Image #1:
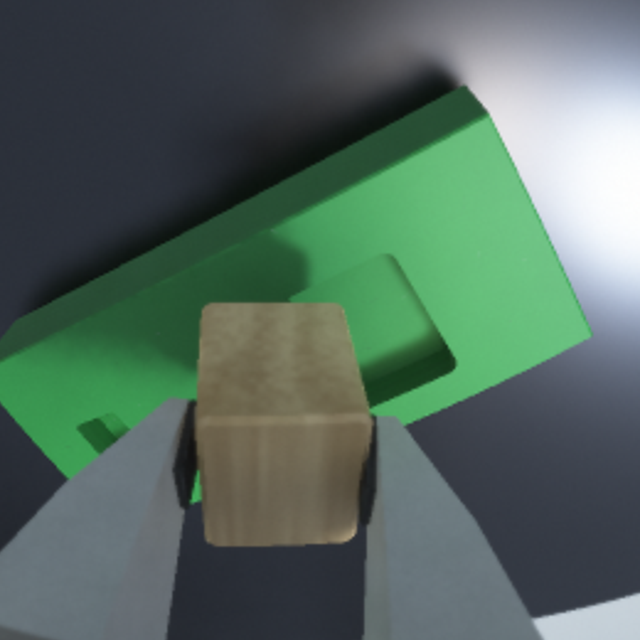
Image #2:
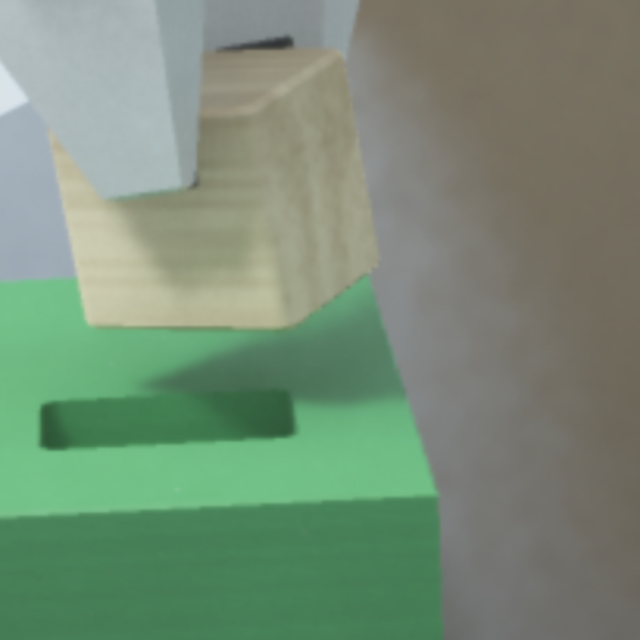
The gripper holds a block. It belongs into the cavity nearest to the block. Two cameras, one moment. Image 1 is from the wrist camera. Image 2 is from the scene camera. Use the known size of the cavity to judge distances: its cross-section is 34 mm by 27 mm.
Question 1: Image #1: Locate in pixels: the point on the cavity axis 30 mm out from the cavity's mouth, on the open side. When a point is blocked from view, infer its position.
(375, 431)

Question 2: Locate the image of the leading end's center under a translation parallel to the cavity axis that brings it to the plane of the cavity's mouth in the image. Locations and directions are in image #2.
(237, 384)

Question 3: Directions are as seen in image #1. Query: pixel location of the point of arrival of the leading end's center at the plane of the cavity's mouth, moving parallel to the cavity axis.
(277, 335)

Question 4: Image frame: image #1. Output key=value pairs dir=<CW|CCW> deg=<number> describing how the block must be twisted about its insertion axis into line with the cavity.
dir=CCW deg=33

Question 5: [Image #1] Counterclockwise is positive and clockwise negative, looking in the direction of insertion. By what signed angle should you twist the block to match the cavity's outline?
+33°

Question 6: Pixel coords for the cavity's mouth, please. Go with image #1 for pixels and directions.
(370, 338)

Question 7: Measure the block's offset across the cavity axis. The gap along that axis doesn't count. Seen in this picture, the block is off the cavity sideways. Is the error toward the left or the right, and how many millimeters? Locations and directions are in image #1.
Toward the left, 19.7 mm

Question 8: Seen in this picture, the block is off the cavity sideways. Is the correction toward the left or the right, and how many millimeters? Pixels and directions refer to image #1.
Toward the right, 19.7 mm

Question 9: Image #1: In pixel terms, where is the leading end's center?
(271, 369)

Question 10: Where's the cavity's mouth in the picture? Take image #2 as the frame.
(166, 418)

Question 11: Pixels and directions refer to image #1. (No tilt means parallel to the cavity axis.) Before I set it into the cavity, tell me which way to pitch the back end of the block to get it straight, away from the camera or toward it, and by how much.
Toward the camera by 4°

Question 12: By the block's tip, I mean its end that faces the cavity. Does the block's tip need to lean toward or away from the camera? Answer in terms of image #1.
It needs to lean away from the camera.

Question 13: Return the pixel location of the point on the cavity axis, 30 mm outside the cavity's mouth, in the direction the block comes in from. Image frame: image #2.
(155, 199)

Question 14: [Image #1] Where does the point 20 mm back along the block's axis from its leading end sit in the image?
(278, 442)

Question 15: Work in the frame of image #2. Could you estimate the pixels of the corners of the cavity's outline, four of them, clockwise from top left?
(40, 401), (290, 388), (300, 437), (37, 451)

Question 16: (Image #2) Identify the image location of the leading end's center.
(234, 297)

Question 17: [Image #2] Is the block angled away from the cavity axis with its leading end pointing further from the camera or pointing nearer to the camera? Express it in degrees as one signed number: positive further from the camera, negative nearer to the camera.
5

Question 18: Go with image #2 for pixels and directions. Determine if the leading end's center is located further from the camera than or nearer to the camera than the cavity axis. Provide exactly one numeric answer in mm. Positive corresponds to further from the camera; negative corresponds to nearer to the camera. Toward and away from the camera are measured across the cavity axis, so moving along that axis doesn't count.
17.1

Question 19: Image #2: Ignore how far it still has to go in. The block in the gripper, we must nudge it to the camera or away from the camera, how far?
To the camera, 17.1 mm.

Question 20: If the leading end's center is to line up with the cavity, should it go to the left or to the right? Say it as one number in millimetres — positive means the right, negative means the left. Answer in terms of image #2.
-9.8
